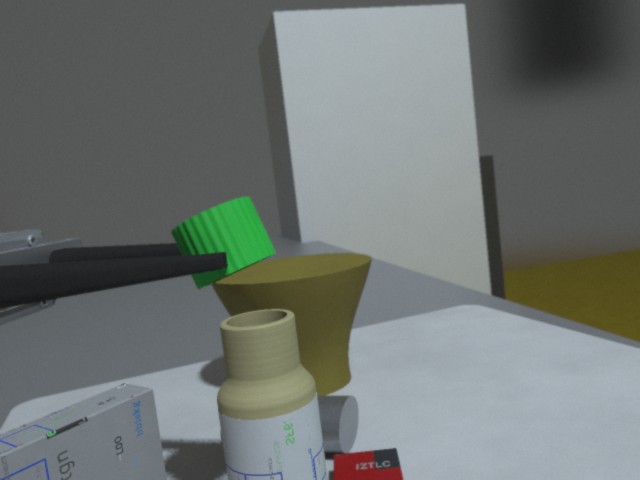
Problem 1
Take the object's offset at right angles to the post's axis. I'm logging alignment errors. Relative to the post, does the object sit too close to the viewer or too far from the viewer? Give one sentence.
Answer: It sits too far from the viewer.

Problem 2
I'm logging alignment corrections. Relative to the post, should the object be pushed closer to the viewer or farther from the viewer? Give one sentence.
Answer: It should be pushed closer to the viewer.

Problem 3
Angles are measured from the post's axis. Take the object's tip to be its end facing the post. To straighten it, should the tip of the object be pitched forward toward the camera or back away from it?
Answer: The tip should be pitched back away from the camera.

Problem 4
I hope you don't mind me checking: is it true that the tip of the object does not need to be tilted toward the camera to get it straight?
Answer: Yes

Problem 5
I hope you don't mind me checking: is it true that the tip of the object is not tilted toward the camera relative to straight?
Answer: No

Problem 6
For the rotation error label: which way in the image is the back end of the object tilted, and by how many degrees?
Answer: Left, 17°

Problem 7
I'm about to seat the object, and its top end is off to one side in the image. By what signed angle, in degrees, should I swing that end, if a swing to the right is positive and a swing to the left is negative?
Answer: 17°

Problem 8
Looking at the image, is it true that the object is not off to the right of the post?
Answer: Yes

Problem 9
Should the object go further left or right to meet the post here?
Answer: right
